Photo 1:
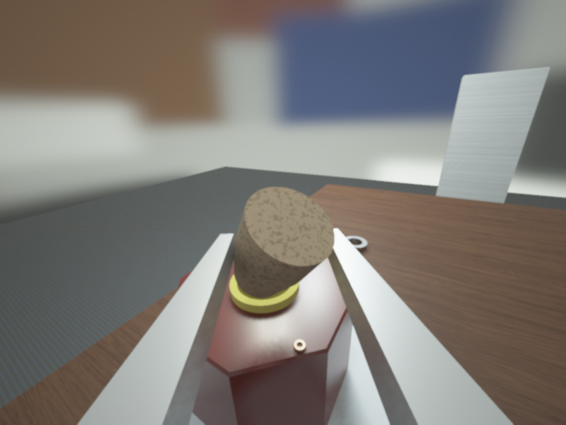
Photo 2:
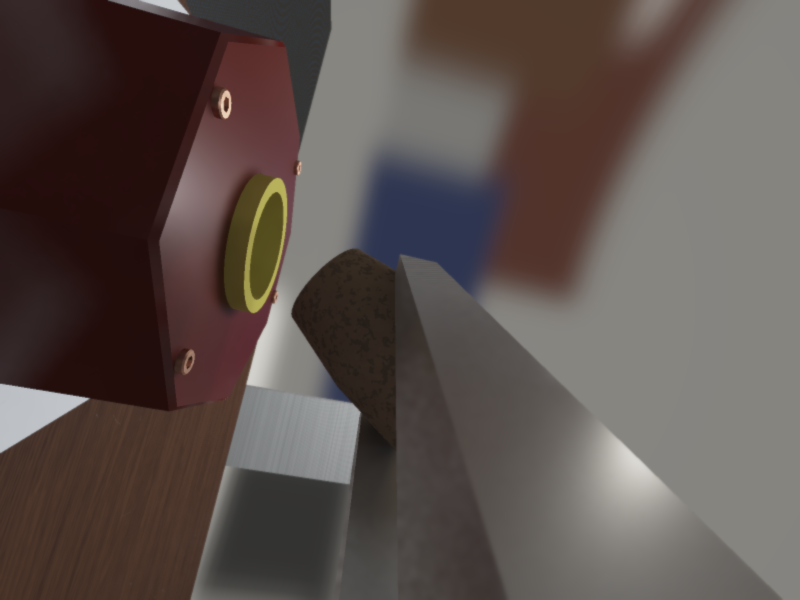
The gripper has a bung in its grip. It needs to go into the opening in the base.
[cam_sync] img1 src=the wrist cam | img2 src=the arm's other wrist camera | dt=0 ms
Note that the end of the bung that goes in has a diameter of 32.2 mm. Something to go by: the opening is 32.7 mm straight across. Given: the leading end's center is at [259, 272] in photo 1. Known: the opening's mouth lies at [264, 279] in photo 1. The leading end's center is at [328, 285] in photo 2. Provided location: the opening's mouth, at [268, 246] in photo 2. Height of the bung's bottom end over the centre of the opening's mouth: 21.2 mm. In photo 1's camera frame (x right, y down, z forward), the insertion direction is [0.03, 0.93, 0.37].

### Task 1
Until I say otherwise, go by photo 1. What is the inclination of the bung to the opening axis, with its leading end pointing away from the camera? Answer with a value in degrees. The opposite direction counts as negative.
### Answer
28.7

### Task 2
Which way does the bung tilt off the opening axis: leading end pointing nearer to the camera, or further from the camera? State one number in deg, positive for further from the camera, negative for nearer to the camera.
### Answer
28.7

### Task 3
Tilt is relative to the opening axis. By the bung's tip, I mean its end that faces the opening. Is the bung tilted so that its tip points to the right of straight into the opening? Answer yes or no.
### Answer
no

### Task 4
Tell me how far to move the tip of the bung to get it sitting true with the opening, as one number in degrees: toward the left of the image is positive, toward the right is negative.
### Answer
-19.3°

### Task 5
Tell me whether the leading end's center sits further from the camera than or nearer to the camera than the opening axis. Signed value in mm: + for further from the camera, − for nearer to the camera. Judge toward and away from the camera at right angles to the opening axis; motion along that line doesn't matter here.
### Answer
-21.4

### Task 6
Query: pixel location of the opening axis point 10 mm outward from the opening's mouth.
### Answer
[263, 265]

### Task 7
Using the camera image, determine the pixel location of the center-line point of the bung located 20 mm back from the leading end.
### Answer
[273, 250]

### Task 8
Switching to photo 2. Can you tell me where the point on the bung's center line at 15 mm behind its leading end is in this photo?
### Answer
[370, 324]

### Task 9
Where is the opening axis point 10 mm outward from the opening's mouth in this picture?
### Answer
[301, 254]

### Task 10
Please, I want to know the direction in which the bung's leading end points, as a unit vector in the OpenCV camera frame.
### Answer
[-0.73, -0.67, 0.16]

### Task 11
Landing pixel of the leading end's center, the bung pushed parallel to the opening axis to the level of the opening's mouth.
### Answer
[243, 267]

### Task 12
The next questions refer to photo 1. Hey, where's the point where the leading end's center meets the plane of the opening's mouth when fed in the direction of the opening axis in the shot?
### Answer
[262, 307]

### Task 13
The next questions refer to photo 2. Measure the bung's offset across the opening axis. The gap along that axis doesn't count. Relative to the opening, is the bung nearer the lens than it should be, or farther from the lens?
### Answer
Nearer

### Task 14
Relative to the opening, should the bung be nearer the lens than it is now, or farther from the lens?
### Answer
Farther
